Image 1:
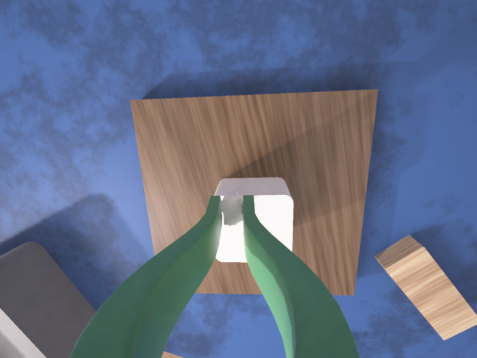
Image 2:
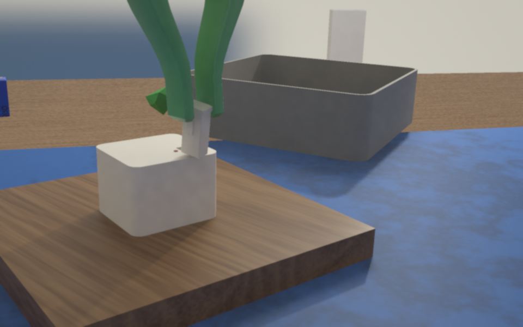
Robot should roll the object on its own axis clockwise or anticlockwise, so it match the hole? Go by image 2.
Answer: clockwise

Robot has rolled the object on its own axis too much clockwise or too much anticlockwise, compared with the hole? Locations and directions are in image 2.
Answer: anticlockwise

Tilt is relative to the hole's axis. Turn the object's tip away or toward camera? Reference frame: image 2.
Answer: toward

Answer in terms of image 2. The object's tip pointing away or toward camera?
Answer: away

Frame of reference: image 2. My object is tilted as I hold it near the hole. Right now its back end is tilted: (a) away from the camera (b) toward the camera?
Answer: b

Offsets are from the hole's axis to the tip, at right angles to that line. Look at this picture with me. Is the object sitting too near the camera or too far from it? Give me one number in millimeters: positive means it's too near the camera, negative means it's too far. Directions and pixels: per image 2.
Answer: +11 mm

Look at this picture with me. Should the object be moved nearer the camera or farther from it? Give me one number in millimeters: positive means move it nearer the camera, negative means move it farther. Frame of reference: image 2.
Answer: -11 mm

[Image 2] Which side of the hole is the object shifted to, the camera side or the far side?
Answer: The camera side, 11 mm.

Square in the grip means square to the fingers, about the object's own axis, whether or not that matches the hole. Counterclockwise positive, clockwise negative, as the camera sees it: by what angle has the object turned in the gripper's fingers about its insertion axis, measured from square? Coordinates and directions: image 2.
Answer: 23°

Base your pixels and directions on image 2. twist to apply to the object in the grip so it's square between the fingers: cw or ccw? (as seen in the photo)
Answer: cw

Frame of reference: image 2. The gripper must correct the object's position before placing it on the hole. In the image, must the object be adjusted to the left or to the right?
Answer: To the left

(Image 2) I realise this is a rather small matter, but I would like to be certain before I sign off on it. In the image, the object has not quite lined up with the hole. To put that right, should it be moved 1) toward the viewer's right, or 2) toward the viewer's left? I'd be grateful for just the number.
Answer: 2

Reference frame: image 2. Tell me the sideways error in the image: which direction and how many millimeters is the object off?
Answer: Right, 3 mm

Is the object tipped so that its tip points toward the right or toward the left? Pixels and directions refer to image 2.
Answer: Its tip points toward the left.

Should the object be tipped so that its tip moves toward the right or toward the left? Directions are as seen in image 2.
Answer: Its tip should move toward the right.

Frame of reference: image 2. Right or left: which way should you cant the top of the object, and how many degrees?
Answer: Left, 4 degrees
